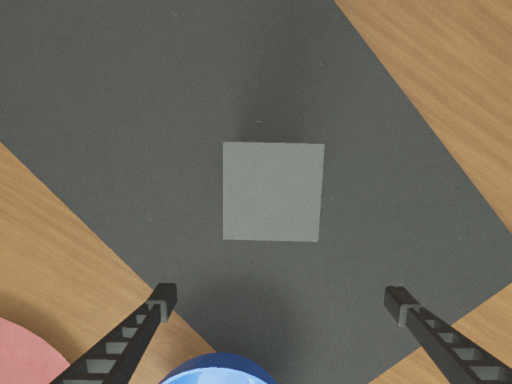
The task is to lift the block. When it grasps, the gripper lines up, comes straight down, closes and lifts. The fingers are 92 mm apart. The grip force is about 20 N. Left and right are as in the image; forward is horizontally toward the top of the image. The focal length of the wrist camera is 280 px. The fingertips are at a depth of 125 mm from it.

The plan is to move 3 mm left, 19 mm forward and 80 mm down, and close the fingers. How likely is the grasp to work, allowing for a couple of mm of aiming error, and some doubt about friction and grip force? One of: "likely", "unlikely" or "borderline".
likely

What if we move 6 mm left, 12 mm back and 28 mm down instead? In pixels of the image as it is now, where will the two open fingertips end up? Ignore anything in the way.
(182, 285) and (348, 288)

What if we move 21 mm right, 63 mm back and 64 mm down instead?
(237, 326) and (367, 328)
